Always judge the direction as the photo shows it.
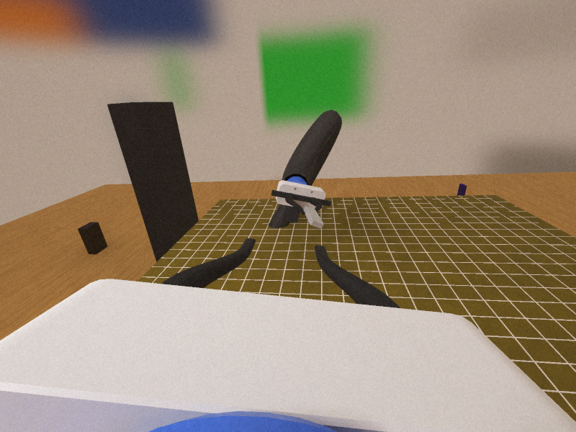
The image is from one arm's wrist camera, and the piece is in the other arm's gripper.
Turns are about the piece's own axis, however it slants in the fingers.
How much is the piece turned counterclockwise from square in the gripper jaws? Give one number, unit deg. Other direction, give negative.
-10
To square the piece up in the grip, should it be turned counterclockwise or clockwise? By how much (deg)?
10 degrees counterclockwise
